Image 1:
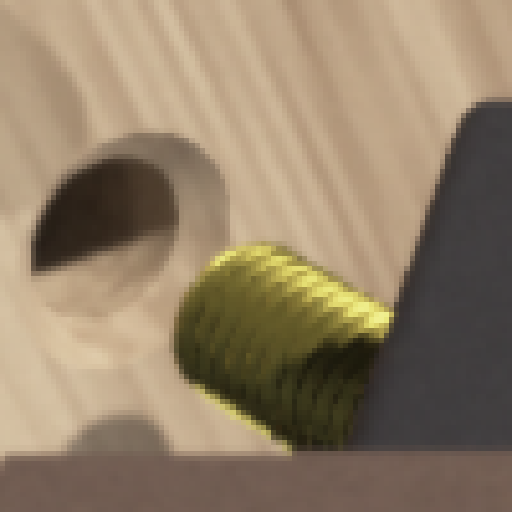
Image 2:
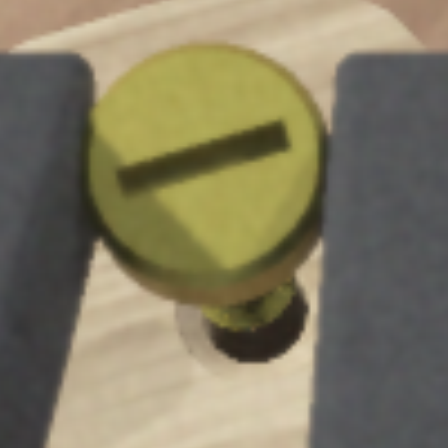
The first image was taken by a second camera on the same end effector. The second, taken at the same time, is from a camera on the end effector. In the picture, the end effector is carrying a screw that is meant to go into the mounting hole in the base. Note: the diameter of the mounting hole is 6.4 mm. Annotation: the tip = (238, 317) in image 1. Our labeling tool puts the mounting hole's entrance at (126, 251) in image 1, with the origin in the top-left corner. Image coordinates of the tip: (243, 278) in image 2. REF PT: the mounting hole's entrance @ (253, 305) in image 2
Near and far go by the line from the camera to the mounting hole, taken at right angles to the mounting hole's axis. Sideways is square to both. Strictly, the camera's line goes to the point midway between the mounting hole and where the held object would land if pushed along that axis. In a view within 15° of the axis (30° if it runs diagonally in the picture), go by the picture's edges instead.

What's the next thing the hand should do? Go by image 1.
It's lined up and straight, so guide it straight in.
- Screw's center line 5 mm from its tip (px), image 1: (322, 368)
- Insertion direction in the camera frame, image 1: [-0.72, -0.25, 0.65]
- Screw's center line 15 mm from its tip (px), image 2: (222, 213)
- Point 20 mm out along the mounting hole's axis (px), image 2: (224, 221)
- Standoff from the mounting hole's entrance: 7 mm
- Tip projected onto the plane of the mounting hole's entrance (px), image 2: (253, 305)
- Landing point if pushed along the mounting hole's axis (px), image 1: (126, 251)
